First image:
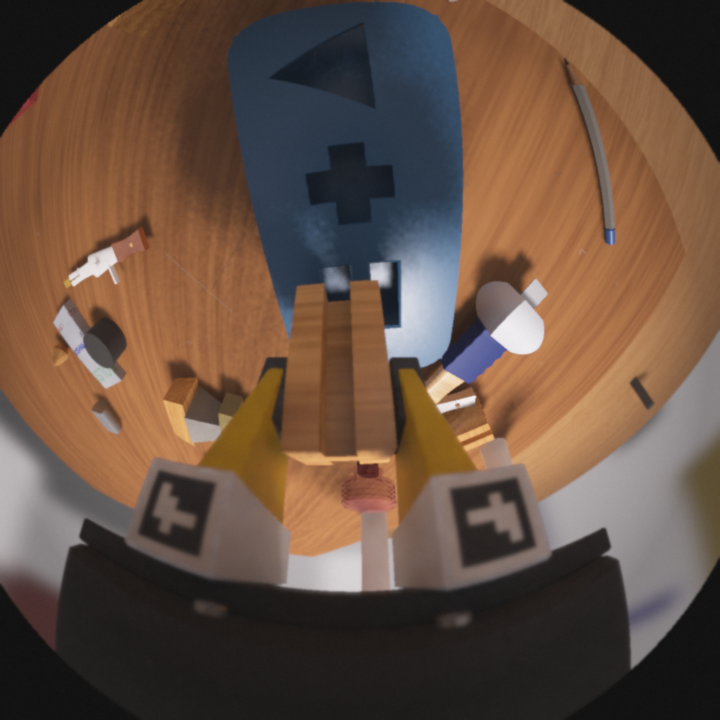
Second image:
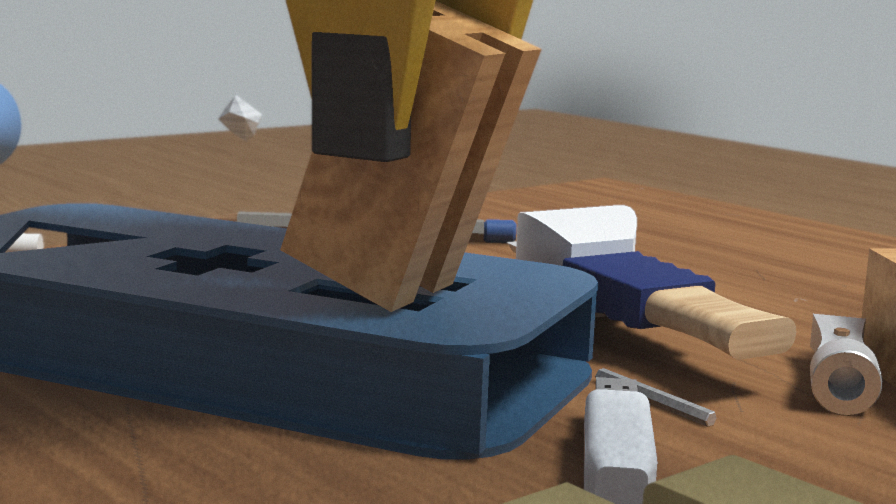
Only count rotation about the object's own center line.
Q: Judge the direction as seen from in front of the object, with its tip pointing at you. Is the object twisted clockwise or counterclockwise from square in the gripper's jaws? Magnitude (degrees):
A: Clockwise, 3°
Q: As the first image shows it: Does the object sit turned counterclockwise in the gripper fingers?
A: Yes
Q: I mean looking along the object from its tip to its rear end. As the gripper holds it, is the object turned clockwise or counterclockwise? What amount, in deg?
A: Clockwise, 3°
